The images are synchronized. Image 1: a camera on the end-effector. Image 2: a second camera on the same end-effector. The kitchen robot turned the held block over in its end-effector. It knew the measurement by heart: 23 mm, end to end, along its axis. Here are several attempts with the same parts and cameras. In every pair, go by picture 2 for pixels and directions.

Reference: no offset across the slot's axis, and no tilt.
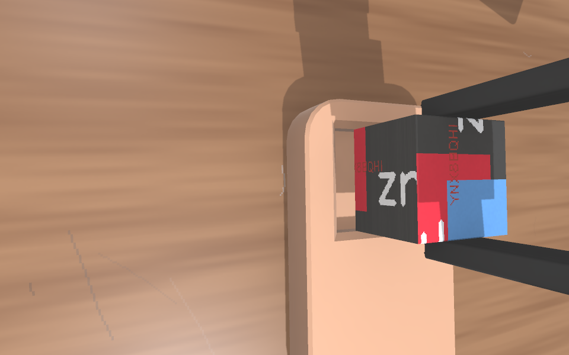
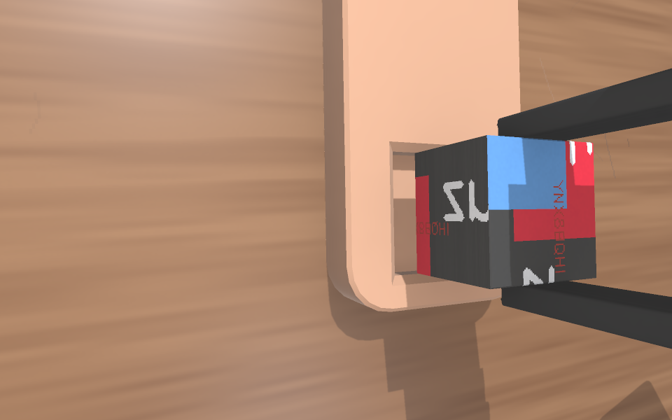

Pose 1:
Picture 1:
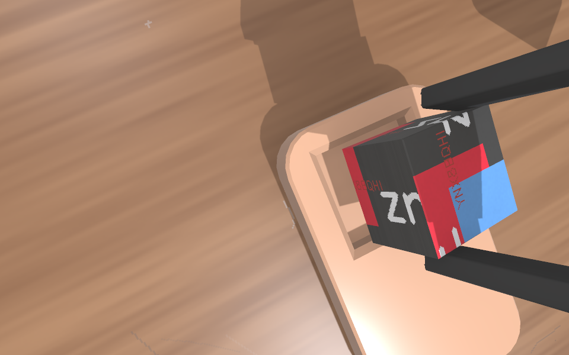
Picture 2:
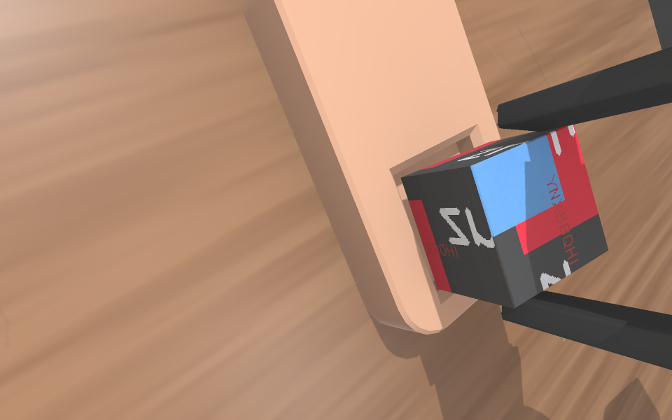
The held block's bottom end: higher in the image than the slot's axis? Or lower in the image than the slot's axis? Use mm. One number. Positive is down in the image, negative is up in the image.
1
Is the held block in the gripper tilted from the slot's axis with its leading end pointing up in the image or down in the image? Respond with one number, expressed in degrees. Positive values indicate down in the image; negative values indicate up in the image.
-2.8
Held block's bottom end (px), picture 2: (463, 212)
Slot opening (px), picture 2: (460, 208)
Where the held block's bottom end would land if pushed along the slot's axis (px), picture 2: (454, 213)
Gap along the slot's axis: 3 mm

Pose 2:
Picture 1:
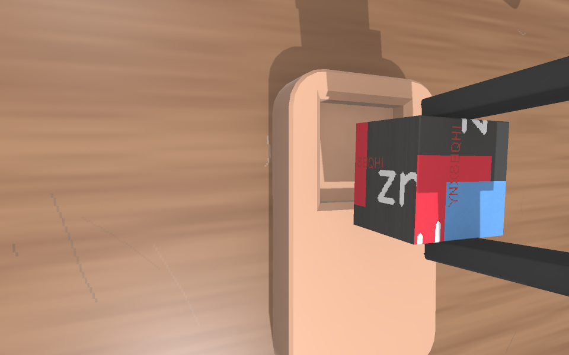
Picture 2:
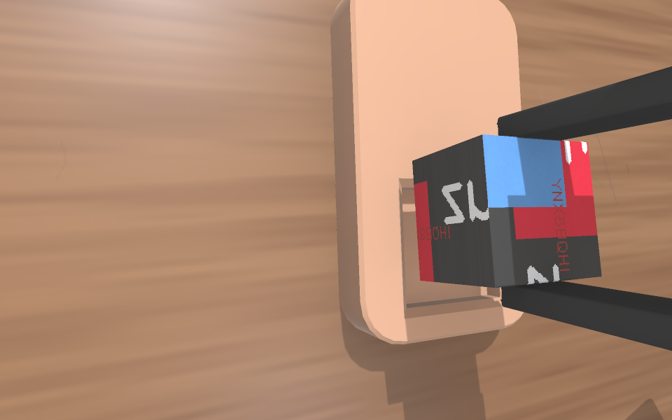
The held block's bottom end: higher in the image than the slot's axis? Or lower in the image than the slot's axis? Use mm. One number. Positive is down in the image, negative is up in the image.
-6
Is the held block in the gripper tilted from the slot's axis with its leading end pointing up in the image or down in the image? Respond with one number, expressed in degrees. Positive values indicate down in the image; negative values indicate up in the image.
2.5
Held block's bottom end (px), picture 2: (463, 218)
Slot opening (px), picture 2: (458, 244)
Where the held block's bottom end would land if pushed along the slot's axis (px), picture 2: (444, 219)
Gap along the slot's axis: 7 mm

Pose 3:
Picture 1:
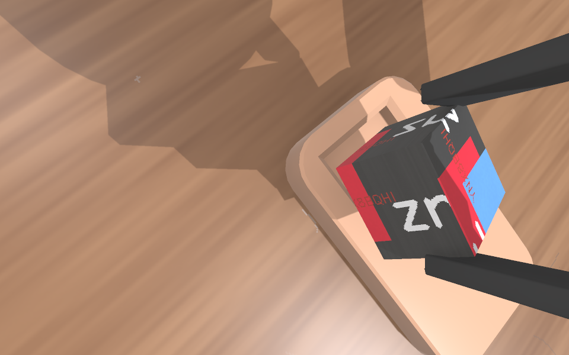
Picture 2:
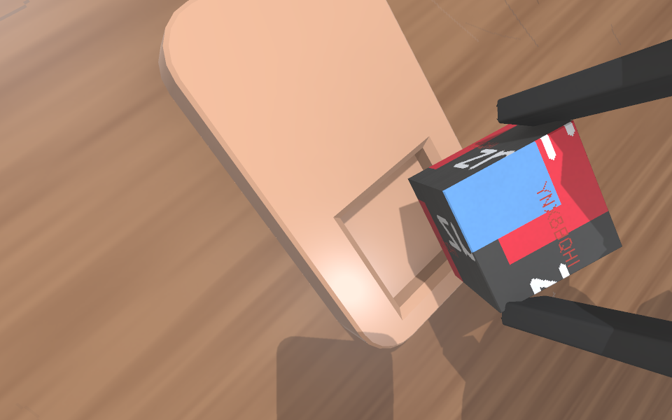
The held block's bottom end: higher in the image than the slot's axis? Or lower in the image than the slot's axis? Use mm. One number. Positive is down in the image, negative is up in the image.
-8
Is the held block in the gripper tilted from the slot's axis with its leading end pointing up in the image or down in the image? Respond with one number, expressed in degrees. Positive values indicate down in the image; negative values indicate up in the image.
-8.0
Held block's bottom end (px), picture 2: (480, 201)
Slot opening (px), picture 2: (415, 228)
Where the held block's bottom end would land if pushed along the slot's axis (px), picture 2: (447, 199)
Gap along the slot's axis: 12 mm
